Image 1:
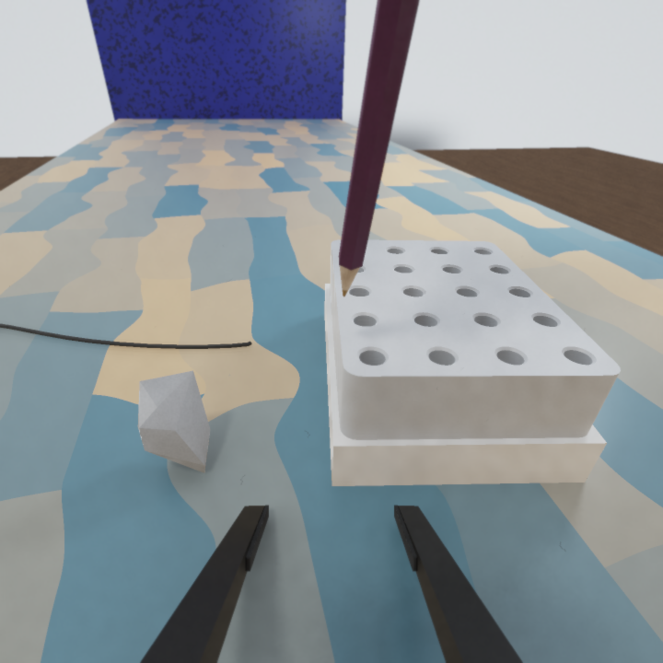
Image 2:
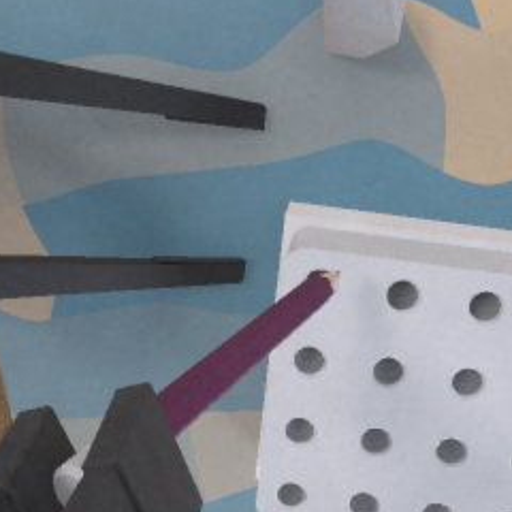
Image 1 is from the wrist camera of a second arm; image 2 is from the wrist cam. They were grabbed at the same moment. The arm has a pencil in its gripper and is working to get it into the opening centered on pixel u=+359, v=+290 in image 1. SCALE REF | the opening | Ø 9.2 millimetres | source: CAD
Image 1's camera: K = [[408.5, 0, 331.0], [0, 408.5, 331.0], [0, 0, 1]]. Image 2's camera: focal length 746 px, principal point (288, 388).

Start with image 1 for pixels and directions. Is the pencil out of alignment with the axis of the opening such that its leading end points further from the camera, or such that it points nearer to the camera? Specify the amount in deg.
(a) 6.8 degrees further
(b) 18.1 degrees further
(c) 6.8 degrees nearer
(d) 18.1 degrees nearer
b
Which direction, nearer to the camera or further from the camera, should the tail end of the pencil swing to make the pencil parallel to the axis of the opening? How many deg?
18.1 degrees further
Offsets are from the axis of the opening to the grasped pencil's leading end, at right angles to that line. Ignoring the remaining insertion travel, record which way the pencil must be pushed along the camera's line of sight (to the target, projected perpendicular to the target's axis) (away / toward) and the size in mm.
Away, 45 mm
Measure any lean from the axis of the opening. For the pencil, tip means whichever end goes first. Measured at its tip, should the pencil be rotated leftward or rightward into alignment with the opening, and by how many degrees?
Rightward, 5.8°
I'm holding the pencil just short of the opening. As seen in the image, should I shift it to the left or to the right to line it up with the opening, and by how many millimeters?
To the right, 6 mm
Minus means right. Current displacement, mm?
6 mm
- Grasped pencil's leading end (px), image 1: (344, 296)
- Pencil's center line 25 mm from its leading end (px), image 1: (355, 234)
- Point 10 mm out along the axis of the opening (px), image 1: (360, 270)
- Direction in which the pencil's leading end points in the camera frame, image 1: [-0.10, 0.62, 0.78]
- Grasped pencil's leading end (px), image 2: (339, 272)
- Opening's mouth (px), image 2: (485, 307)
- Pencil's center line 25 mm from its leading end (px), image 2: (304, 301)
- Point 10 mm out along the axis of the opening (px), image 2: (491, 318)
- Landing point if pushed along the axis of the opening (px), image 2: (340, 252)
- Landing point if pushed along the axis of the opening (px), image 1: (341, 348)
